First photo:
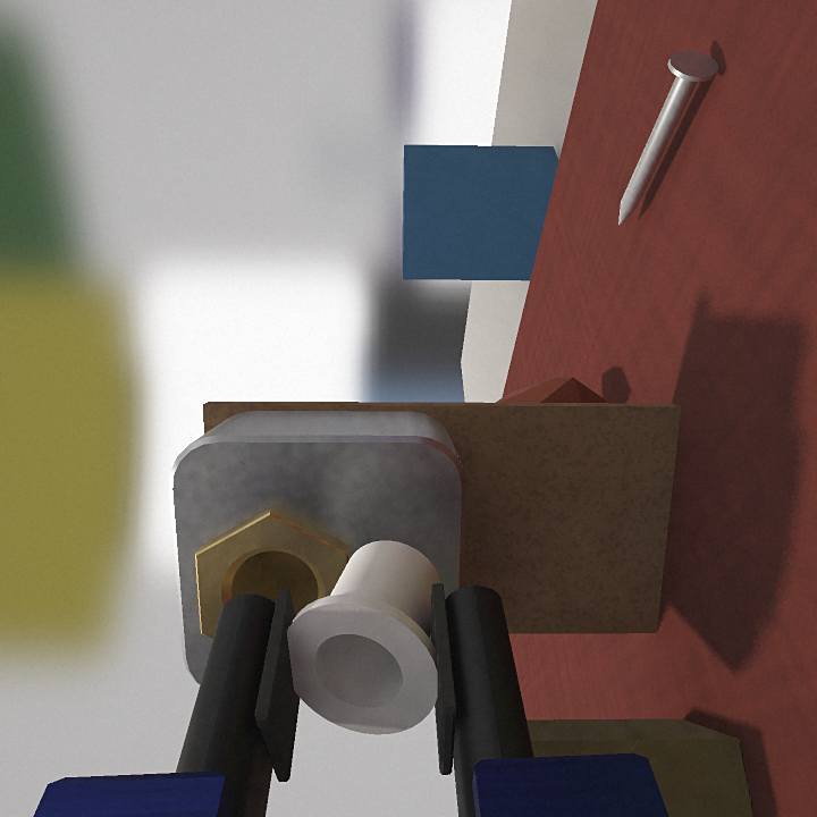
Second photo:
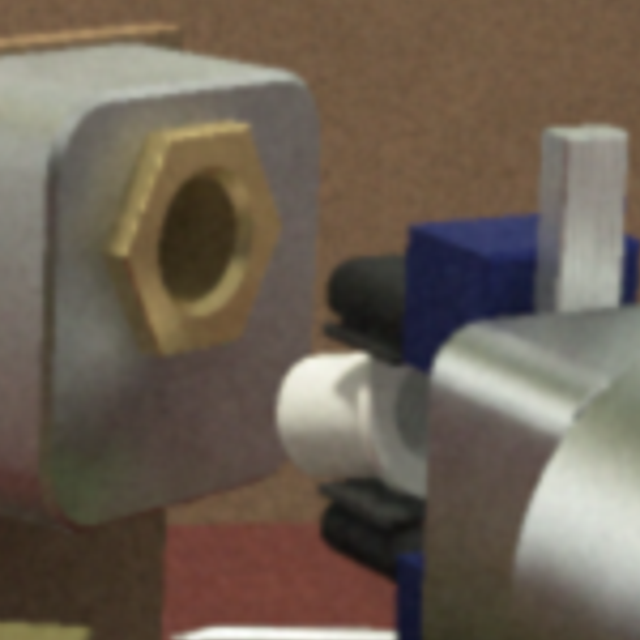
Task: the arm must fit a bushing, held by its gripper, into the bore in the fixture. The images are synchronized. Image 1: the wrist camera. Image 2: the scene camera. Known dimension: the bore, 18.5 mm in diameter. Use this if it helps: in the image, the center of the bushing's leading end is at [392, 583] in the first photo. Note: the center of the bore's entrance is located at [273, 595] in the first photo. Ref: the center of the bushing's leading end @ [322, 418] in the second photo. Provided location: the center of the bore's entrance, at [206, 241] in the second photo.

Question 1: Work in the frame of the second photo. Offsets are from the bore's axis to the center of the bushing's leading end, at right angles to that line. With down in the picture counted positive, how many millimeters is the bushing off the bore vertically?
22 mm
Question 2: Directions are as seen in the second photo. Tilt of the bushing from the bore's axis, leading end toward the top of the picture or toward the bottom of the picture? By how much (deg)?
Down, 11°
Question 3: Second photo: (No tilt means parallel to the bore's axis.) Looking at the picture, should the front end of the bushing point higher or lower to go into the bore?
higher
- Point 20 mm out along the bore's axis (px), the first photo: [248, 654]
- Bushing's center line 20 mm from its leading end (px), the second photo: [421, 413]
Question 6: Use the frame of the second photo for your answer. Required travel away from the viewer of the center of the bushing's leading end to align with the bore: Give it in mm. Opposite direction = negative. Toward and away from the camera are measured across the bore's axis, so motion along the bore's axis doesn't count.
-17
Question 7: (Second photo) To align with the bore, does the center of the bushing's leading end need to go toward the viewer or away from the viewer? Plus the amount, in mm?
Toward, 17 mm
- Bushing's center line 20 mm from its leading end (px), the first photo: [360, 665]
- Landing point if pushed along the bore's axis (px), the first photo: [392, 549]
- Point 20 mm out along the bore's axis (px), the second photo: [321, 264]
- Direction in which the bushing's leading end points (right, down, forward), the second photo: [-0.83, -0.01, 0.56]
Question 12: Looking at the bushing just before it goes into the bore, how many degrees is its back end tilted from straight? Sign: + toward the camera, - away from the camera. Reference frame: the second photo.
+12°
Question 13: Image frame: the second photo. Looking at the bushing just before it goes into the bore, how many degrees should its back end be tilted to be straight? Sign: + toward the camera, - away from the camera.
-12°
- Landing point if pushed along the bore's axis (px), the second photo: [243, 400]
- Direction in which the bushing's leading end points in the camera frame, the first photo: [0.22, -0.33, 0.92]
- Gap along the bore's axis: 14 mm
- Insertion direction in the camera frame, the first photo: [-0.02, -0.20, 0.98]
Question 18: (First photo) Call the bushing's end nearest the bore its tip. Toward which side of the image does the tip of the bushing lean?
Right
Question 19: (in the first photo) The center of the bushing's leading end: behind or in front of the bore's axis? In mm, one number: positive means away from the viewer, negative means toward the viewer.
-16
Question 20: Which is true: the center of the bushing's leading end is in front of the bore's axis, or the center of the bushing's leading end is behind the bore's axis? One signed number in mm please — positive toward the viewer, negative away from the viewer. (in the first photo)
16
